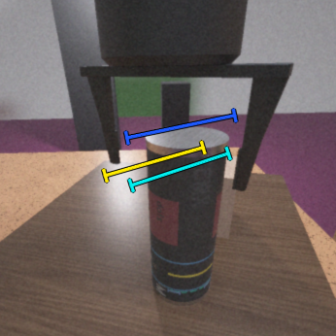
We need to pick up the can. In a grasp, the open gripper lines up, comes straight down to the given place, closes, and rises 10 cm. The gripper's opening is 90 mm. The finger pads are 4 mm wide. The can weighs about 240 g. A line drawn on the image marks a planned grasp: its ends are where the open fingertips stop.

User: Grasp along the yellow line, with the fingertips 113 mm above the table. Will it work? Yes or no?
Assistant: No
